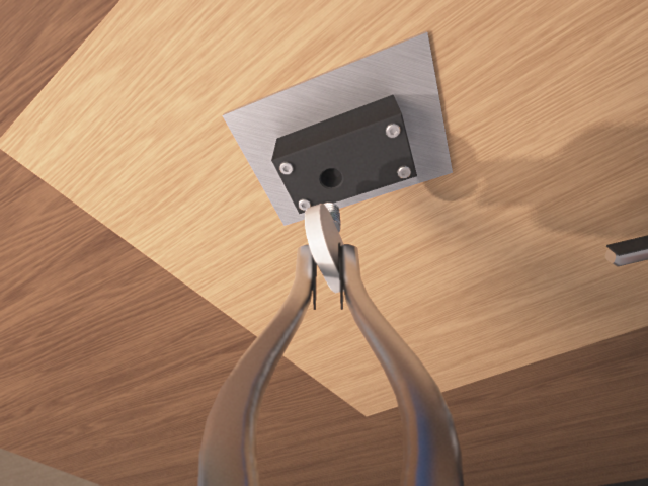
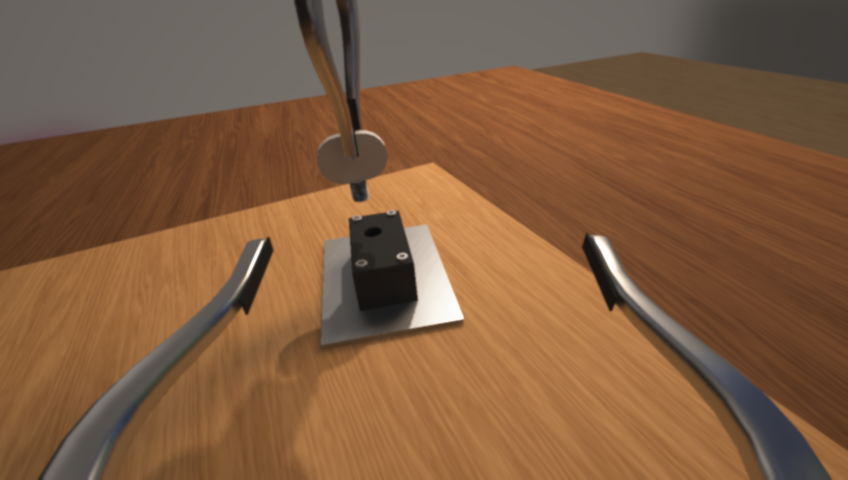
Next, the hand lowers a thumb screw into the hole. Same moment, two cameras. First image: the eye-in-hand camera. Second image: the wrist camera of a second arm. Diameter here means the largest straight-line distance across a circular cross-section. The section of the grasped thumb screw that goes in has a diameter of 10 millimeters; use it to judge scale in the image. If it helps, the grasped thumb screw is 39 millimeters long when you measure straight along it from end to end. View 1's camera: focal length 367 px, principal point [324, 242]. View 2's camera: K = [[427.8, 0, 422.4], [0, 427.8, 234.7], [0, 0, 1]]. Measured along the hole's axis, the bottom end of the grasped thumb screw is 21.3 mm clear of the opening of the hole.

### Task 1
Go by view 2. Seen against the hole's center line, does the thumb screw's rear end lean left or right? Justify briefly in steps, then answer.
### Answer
Tip at [361, 198]
20 mm back along its center line: [354, 166]
If it were straight, that would be at [355, 166]
The difference has a component of 1.4 px left
At about 1.81 px/mm, that's 1.4 / 1.81 = 0.8 mm
Its rear end leans asin(0.8 / 20) = 2° that way, so its tip points right
Answer: Left
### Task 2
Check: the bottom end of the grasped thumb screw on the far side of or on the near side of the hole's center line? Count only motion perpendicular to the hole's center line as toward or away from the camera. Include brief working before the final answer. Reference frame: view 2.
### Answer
View 2: tip at [361, 198], hole at [372, 231]
View 1: tip at [329, 210], hole at [331, 178]
Let g be the gap along the axis, d the offset away from view 2's camera, and s the offset to the right in view 2
s ≈ -3.4 mm
In view 2 it looks 19.9 mm out along the axis: 0.87 g + 0.5 d = 19.9
In view 1 it looks -1.5 mm across the axis (right is positive): -0.94 d - 0.33 s = -1.5
Solving: g = 21.3 mm, d = 2.8 mm
Answer: Far side
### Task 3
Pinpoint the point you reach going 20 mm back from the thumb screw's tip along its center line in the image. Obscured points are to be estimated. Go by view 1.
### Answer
[329, 240]
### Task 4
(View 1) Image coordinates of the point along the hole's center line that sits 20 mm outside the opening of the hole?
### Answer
[332, 201]
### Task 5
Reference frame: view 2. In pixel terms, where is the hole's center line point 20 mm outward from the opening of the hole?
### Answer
[367, 202]
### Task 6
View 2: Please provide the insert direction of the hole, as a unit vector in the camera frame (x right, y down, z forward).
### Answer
[0.08, 0.85, 0.52]
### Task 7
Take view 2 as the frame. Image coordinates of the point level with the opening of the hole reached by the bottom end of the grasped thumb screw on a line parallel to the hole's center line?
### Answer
[366, 230]
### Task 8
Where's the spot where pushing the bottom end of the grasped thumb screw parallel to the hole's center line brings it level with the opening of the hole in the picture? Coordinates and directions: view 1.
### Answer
[328, 186]
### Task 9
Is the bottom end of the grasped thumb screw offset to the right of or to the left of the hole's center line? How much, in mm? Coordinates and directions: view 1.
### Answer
1.5 mm left
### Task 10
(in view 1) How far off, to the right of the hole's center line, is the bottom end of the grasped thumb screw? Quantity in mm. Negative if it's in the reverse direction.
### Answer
-1.5
